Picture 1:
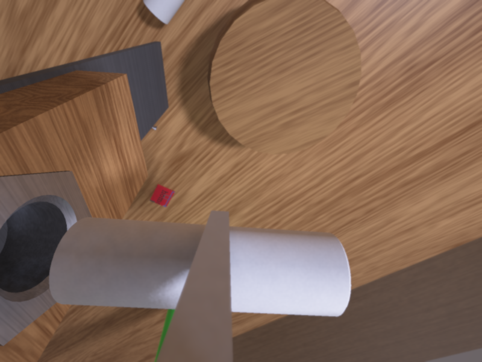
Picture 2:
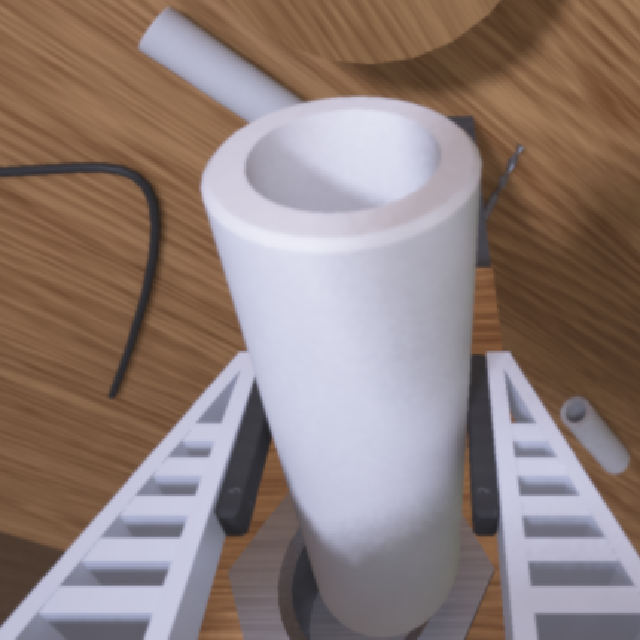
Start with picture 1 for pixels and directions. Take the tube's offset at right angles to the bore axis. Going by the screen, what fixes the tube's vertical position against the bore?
Bring it higher

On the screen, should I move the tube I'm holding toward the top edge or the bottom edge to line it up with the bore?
top

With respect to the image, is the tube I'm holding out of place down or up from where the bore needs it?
down

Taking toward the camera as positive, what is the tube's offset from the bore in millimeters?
-4 mm

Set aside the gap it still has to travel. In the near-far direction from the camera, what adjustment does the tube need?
Move it nearer the camera.

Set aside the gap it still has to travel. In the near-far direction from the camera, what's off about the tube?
It's too far from the camera.
